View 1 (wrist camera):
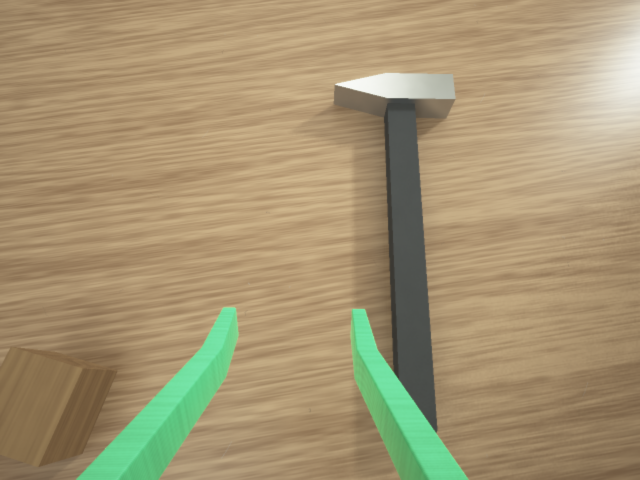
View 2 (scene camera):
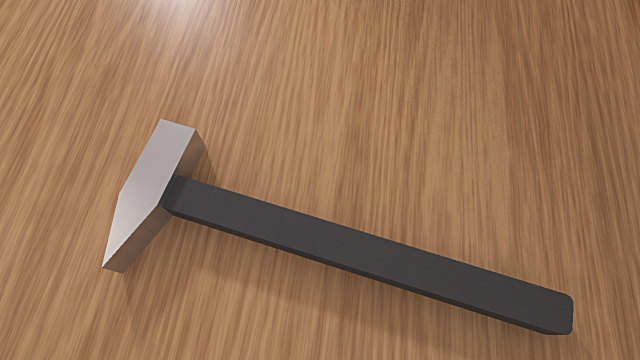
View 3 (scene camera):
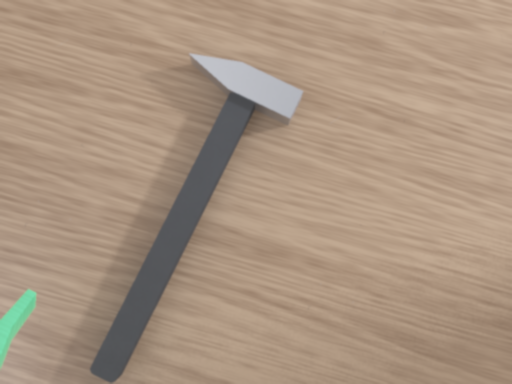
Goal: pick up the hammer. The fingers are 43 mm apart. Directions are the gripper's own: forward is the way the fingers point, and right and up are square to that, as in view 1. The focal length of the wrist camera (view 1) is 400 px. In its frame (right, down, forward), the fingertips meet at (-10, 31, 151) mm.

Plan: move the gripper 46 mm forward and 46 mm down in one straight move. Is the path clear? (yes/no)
yes
